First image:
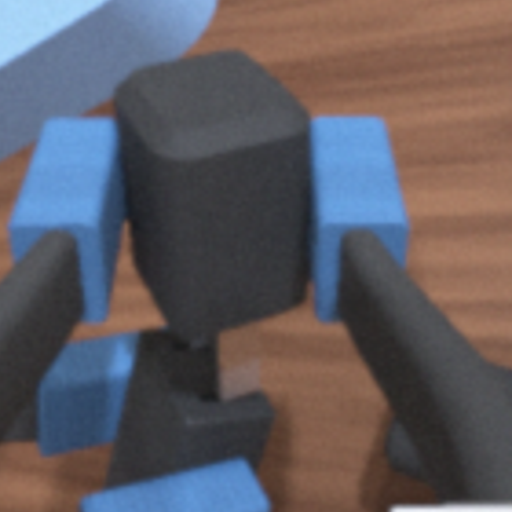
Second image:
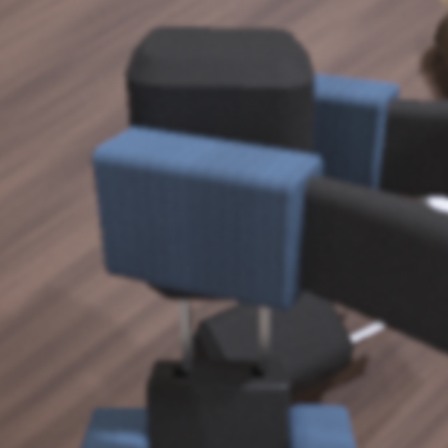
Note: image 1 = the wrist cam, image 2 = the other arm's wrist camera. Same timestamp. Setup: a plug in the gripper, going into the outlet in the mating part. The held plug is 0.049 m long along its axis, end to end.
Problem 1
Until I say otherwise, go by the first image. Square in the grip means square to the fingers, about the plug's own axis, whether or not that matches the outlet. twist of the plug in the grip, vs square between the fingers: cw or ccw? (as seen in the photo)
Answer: ccw
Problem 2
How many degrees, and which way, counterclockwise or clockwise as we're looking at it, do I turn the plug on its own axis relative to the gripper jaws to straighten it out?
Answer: 24 degrees clockwise
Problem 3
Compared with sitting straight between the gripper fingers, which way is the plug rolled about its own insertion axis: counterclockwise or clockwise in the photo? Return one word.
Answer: counterclockwise
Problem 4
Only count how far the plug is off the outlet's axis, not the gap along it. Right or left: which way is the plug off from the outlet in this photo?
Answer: It's off to the right.
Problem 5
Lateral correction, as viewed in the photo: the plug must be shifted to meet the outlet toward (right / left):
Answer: Left
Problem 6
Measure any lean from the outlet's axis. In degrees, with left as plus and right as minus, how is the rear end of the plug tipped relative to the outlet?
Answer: +14°
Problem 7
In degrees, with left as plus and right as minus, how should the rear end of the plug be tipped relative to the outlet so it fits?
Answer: -14°
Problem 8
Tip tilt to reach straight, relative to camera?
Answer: 9° toward the camera.
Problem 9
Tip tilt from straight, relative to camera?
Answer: 9° away from the camera.
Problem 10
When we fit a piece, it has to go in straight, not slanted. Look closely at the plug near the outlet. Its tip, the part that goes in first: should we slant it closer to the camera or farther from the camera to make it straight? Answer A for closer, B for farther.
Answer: A
